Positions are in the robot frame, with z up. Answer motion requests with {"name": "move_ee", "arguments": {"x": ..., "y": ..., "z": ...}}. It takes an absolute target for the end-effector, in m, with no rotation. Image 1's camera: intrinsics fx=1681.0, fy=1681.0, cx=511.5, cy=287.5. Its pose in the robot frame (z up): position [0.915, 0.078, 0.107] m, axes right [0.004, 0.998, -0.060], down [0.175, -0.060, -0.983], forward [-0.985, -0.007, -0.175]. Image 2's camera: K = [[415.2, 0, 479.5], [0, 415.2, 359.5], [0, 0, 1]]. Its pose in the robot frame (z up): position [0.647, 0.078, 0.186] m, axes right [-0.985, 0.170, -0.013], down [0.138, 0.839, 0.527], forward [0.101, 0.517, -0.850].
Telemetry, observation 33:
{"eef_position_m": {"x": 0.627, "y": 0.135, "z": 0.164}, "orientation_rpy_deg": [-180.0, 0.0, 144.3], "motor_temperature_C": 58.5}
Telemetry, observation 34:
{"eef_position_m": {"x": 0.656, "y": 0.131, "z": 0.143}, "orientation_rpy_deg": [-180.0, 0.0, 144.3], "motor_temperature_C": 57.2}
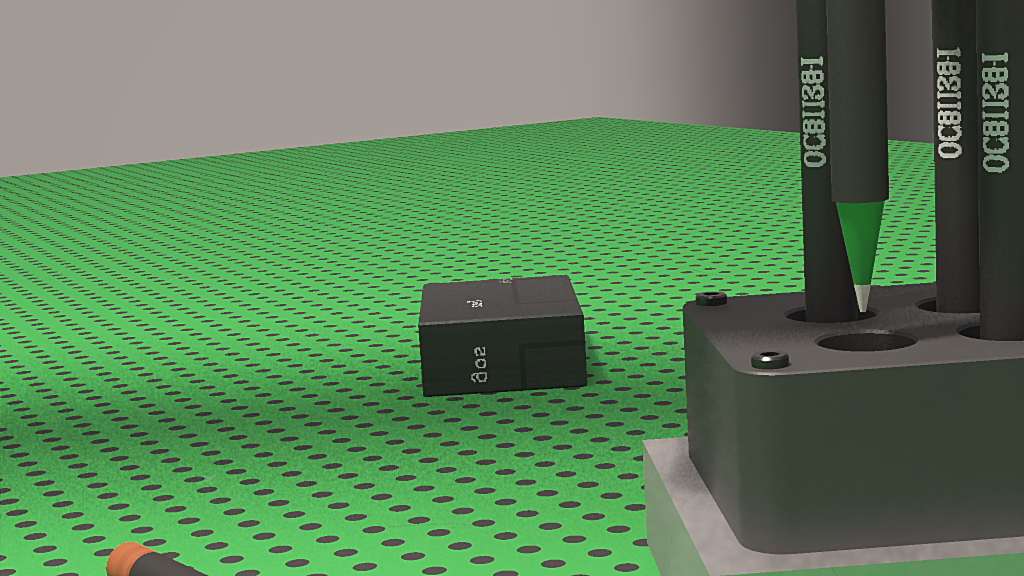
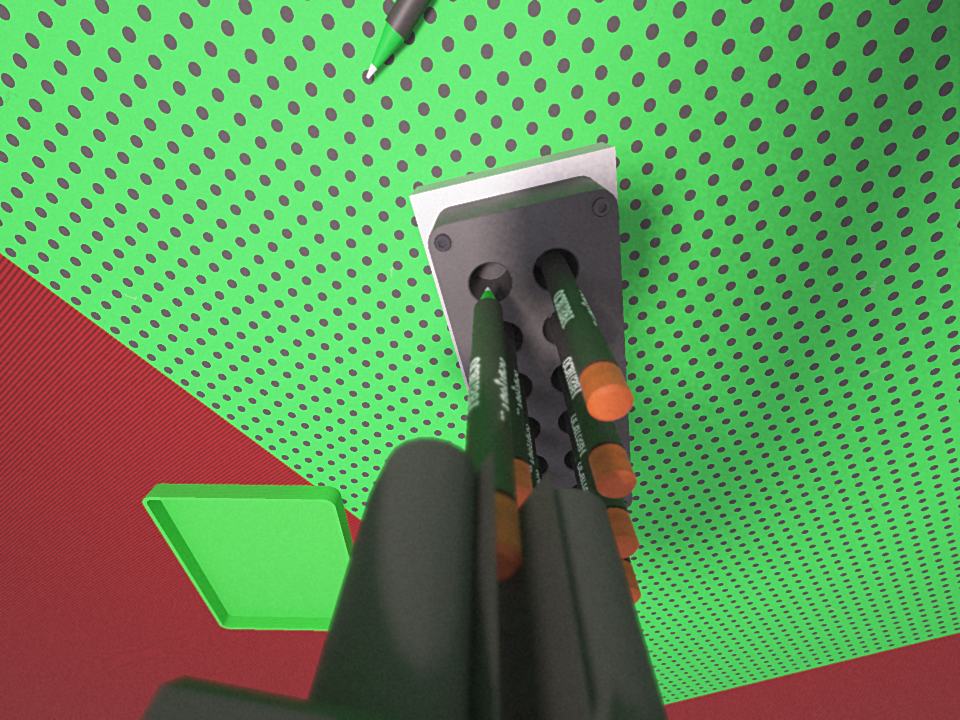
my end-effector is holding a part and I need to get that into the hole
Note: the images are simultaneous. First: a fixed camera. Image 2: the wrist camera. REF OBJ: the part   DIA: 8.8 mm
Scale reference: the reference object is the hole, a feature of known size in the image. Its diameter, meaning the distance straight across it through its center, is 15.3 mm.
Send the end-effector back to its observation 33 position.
{"name": "move_ee", "arguments": {"x": 0.627, "y": 0.135, "z": 0.164}}
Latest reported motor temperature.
57.2 C
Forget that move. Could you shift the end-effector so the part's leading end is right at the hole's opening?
{"name": "move_ee", "arguments": {"x": 0.655, "y": 0.132, "z": 0.138}}
